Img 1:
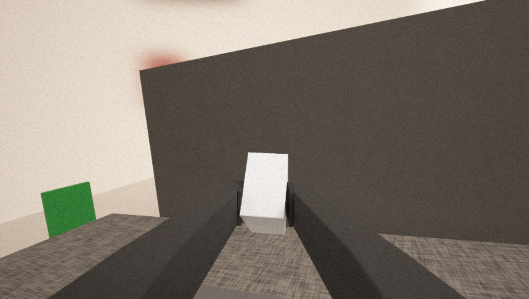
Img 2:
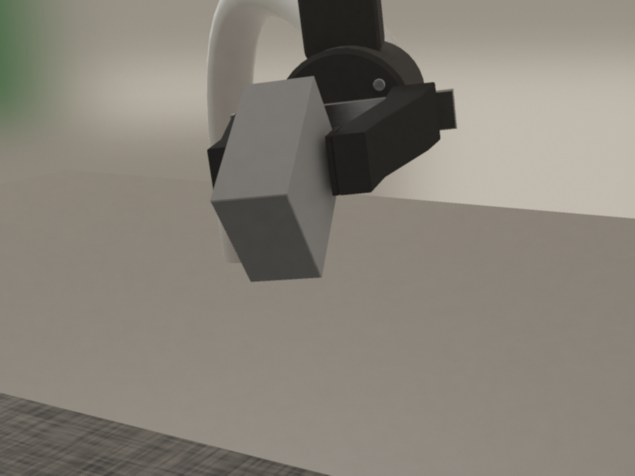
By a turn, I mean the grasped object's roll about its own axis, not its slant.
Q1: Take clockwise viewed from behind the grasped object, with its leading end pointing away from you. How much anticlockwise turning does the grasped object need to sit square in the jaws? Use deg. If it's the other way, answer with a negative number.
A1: +4
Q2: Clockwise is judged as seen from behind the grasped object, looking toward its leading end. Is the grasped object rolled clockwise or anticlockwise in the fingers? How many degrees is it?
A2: Clockwise, 4 degrees
